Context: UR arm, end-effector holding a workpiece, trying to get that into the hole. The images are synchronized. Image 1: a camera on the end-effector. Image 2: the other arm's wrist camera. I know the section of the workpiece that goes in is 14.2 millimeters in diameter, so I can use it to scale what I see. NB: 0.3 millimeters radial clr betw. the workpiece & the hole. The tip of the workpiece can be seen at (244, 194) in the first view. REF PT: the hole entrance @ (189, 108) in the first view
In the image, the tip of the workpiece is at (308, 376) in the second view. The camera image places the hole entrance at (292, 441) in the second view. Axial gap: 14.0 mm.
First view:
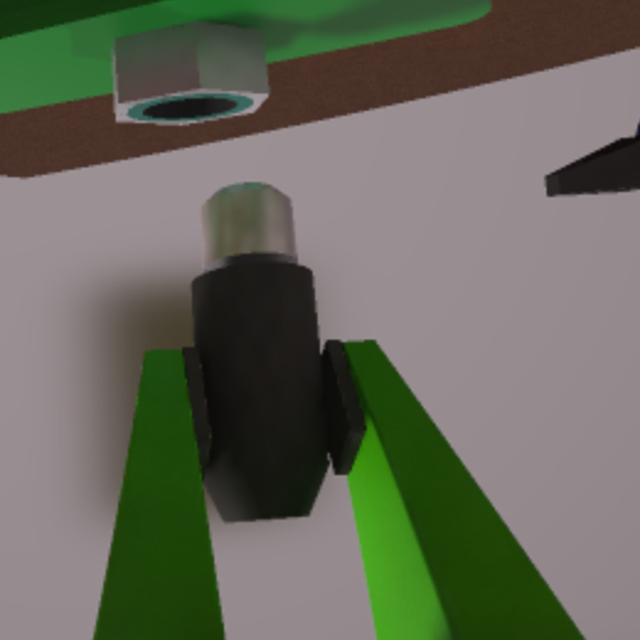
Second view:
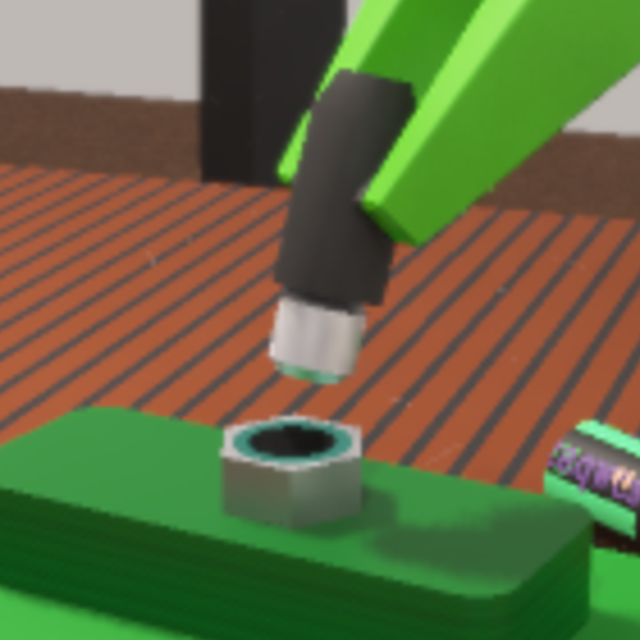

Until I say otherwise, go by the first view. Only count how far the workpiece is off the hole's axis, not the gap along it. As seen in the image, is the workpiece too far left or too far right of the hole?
Too far right
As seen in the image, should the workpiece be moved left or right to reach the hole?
Left
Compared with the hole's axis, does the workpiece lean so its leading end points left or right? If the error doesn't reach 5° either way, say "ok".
ok
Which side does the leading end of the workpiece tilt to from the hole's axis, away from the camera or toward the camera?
Away
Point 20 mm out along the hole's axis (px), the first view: (200, 236)
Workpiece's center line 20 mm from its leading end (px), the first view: (254, 319)
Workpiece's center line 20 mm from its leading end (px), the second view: (335, 255)
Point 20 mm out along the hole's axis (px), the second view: (293, 326)
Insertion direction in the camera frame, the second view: [-0.02, 0.97, 0.25]
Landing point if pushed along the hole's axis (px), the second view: (308, 457)
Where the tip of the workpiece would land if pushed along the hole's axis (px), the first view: (236, 107)
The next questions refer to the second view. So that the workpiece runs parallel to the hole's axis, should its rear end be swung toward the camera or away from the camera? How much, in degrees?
10° toward
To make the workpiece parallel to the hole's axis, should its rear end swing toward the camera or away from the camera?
Toward
